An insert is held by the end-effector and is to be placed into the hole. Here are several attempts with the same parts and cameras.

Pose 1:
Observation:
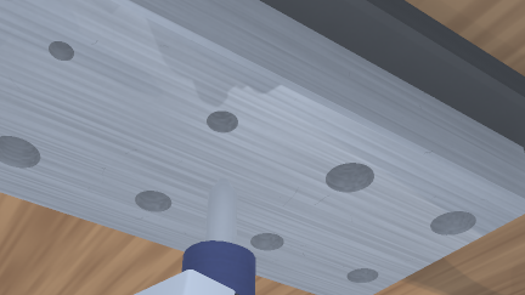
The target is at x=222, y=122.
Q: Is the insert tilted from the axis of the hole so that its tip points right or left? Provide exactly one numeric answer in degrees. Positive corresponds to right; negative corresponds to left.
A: 0
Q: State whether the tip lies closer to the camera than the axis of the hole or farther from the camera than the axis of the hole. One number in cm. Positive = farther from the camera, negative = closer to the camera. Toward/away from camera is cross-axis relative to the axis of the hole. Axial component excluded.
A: 0.3
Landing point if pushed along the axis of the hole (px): x=226, y=132

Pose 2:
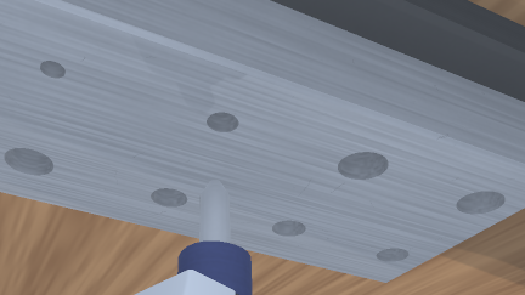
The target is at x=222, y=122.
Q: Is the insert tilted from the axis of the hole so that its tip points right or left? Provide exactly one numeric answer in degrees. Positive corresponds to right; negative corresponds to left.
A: -3
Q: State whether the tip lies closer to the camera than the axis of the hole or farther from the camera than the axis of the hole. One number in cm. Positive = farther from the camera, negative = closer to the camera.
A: 0.3
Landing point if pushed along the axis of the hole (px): x=218, y=133

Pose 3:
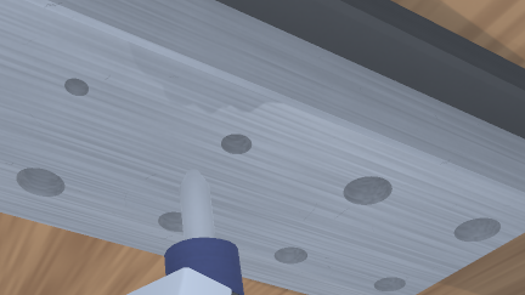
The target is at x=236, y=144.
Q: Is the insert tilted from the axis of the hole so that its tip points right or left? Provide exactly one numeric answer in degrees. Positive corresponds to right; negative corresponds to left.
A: -9
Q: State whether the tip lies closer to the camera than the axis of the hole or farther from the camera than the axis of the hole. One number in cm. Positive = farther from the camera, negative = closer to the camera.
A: -0.3
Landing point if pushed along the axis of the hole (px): x=196, y=128

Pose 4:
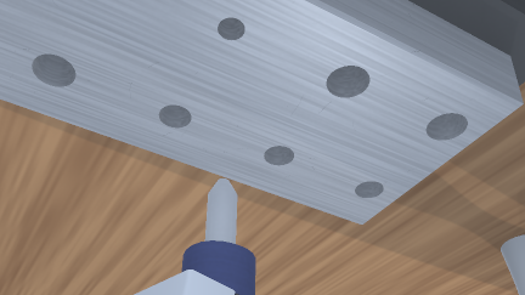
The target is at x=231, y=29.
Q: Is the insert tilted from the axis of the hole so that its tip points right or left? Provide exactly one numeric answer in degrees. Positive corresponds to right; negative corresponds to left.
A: 0
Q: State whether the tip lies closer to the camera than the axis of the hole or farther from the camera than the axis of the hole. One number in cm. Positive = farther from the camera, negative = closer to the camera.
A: 0.0
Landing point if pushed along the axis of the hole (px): x=231, y=29

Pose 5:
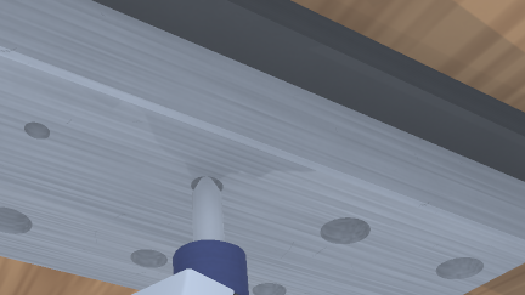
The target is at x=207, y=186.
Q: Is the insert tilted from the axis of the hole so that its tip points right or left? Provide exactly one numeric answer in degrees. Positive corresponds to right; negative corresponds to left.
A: -5
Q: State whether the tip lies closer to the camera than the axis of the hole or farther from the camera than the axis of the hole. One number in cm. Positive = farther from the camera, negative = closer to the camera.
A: -0.2
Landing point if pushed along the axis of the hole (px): x=206, y=179

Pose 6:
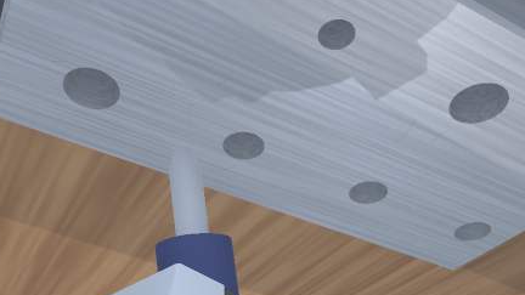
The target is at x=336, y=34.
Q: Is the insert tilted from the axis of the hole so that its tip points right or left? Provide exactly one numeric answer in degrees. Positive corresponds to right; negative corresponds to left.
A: -9
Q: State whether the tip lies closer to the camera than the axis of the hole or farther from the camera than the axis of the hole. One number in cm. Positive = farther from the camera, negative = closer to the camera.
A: 1.1
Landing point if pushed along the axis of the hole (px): x=188, y=88

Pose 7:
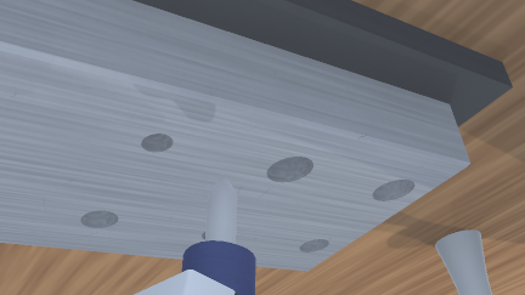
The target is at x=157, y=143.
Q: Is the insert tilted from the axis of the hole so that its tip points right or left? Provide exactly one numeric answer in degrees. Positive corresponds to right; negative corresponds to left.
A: 11
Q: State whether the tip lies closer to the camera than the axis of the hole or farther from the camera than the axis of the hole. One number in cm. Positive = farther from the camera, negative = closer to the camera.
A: 0.1
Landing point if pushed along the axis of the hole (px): x=216, y=138

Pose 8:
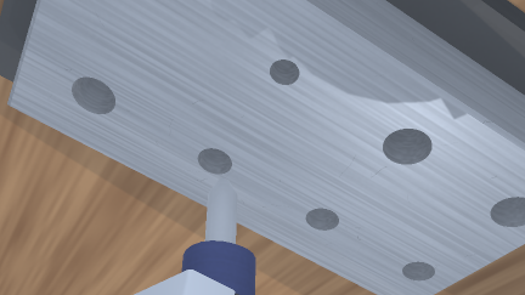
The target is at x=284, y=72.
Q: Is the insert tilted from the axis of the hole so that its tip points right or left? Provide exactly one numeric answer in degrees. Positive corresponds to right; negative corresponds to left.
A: -11
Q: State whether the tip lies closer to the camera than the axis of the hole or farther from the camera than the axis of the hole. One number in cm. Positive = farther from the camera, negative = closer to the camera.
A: 0.6
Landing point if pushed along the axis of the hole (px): x=249, y=92
